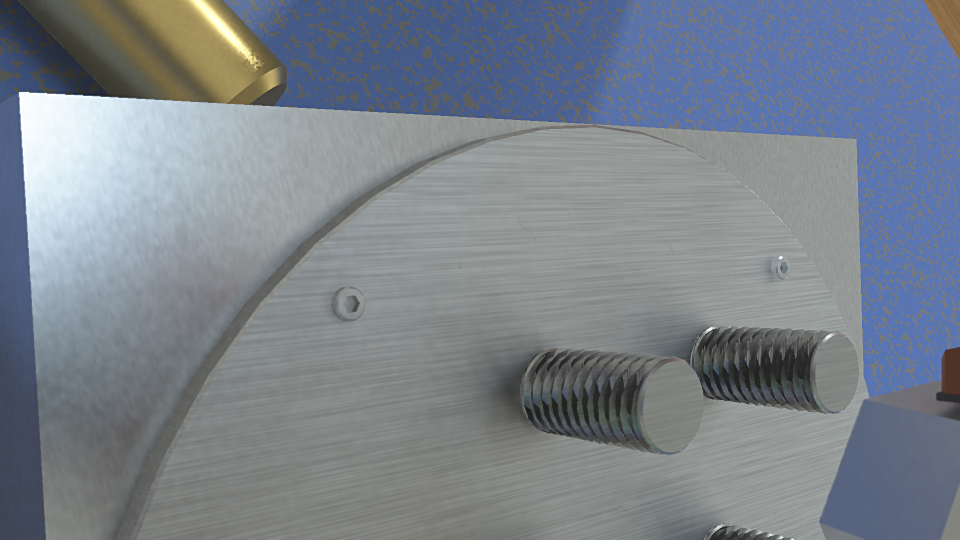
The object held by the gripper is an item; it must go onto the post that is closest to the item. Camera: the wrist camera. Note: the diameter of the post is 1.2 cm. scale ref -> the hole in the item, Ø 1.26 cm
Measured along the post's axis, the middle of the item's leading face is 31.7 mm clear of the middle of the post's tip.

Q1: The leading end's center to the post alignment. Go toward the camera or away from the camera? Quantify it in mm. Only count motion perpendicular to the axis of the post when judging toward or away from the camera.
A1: Away, 6.3 mm

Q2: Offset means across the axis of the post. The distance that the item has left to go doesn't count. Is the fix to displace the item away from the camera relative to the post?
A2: Yes

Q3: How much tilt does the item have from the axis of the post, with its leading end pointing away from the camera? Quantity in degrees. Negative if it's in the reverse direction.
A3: 2

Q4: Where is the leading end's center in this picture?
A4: (894, 493)

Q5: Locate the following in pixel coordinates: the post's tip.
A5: (674, 406)

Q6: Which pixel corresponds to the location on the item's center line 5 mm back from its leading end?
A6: (947, 510)

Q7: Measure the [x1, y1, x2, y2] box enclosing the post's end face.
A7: [641, 358, 705, 455]

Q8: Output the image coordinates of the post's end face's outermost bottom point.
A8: (667, 454)

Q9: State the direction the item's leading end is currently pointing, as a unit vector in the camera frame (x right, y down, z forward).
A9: [-0.57, -0.10, 0.81]

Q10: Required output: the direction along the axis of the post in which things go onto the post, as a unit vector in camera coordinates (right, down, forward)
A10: [-0.62, 0.00, 0.79]

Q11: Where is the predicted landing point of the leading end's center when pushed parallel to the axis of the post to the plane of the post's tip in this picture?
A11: (632, 445)

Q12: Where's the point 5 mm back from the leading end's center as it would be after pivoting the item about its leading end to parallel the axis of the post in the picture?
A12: (949, 504)

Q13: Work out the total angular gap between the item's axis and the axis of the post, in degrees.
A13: 7°
